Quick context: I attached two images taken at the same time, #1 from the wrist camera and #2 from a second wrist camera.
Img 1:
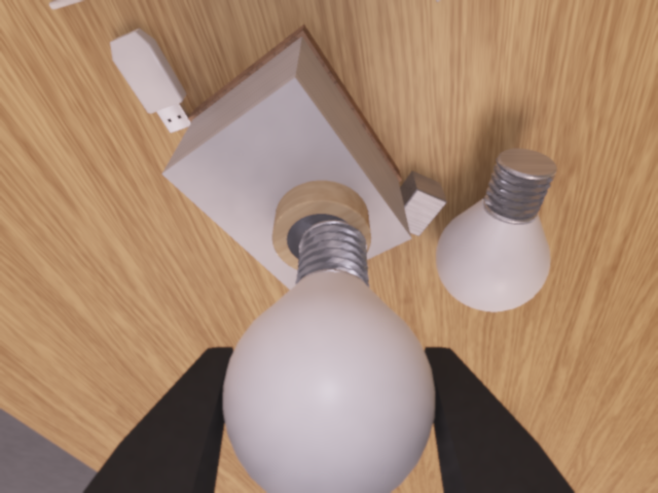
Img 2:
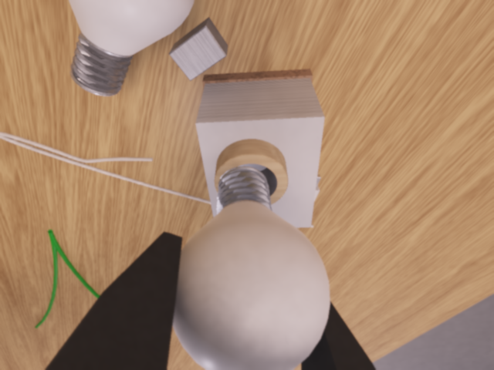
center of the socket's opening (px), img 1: [321, 241]
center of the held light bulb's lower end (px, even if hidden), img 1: [333, 243]
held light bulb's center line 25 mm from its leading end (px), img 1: [331, 294]
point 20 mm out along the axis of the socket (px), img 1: [320, 278]
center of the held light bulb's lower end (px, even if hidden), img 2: [243, 184]
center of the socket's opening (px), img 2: [251, 184]
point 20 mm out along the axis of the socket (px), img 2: [251, 212]
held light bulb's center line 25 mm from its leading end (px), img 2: [245, 220]
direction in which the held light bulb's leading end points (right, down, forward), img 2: [-0.05, -0.65, 0.76]
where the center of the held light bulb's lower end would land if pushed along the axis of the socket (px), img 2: [243, 181]
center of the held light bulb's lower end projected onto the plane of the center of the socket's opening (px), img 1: [333, 239]

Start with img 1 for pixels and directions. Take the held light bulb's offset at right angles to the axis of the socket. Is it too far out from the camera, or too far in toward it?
Too far in toward the camera, 0.8 mm.

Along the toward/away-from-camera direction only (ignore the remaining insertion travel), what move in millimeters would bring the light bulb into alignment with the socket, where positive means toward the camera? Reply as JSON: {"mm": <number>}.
{"mm": -0.8}

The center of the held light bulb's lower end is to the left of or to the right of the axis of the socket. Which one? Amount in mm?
4.5 mm right

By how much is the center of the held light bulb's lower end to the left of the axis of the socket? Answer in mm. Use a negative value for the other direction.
-4.5

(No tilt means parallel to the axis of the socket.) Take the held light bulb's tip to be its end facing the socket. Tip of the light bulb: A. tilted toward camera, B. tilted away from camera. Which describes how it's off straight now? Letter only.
A

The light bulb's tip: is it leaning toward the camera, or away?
toward

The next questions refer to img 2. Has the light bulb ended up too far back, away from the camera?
No

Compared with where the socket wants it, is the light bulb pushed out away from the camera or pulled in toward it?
Pulled in
